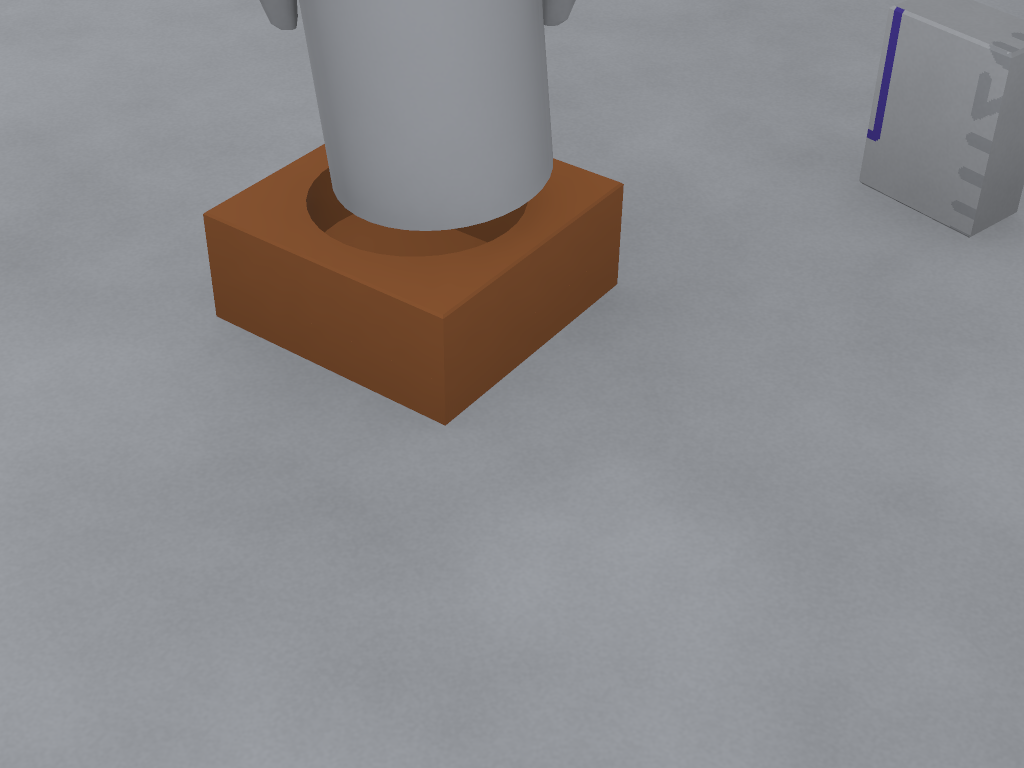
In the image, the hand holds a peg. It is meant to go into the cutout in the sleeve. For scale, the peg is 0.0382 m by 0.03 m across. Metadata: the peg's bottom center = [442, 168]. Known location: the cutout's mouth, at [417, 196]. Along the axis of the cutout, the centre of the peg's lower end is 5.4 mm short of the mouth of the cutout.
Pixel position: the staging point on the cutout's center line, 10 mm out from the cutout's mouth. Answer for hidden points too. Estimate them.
[415, 145]
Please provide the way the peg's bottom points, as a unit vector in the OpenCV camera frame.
[0.07, 0.77, 0.63]
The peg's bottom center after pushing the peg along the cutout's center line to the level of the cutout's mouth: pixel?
[443, 195]
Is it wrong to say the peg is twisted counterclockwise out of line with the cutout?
No
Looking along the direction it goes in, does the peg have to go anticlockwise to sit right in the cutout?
No
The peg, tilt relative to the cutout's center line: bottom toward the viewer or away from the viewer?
away
